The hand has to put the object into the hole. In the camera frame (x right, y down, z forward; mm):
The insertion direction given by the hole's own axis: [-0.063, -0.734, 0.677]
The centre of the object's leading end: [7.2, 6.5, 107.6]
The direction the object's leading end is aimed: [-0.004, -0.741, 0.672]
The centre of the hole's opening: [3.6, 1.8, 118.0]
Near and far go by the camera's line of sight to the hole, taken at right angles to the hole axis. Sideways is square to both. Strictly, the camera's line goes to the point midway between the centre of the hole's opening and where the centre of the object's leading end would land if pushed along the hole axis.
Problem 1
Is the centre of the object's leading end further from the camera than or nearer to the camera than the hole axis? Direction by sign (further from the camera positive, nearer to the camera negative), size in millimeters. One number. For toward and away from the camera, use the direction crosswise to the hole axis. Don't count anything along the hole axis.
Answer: -4.1

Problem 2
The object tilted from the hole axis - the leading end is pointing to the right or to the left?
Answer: Right

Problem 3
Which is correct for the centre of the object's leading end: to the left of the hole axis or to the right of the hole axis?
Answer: Right

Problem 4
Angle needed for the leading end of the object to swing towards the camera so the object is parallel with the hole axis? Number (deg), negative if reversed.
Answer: 0
